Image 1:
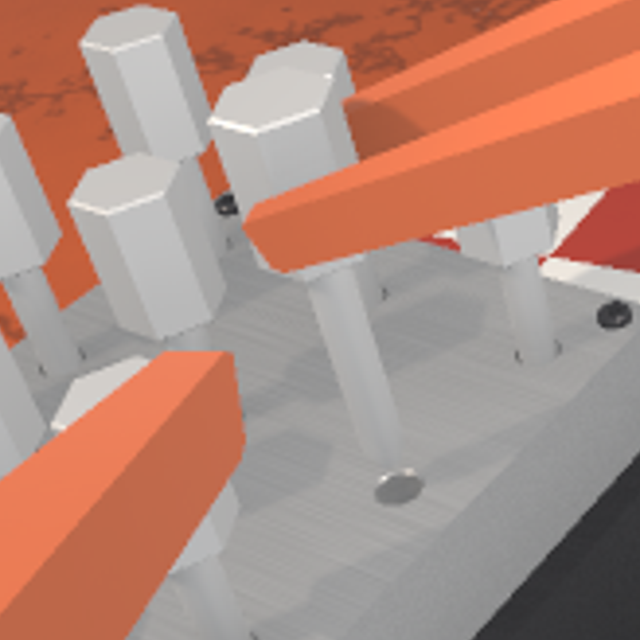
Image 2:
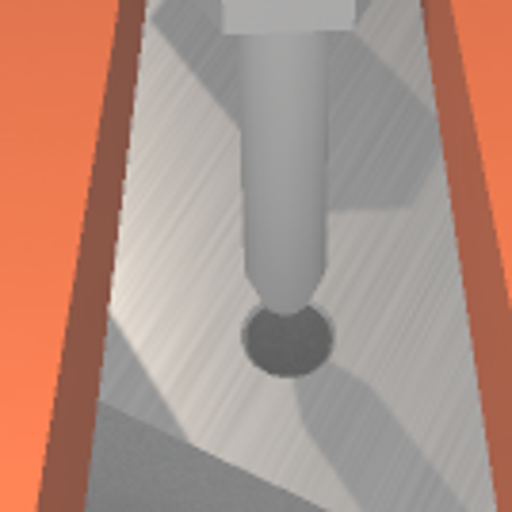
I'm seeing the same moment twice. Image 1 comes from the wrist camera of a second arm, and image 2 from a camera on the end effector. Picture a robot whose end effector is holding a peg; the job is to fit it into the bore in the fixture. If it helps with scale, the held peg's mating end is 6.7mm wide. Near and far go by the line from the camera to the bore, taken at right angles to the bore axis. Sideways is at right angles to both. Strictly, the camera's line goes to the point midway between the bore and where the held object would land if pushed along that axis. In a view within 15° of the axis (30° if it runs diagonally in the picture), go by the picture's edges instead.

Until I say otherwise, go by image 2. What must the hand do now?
It's lined up and straight, so slide it straight in.

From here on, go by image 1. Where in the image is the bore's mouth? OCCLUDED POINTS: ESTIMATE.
(398, 487)

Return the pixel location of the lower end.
(388, 459)

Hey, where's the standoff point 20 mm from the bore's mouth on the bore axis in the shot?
(366, 389)

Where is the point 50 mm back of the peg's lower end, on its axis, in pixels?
(299, 186)

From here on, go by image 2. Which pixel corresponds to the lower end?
(285, 292)

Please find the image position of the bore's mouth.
(288, 335)

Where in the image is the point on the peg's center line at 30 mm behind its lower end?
(283, 51)

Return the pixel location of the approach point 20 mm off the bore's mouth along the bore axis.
(288, 190)

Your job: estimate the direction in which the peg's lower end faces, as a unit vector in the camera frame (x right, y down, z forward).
[0.02, 0.76, 0.65]

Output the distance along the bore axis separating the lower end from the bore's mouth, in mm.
6.2 mm

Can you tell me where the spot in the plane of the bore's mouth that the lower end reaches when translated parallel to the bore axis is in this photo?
(285, 335)

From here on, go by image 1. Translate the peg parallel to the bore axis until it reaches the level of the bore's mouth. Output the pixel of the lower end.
(398, 489)

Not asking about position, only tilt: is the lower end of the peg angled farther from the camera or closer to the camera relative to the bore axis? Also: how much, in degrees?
Farther, 0.1°
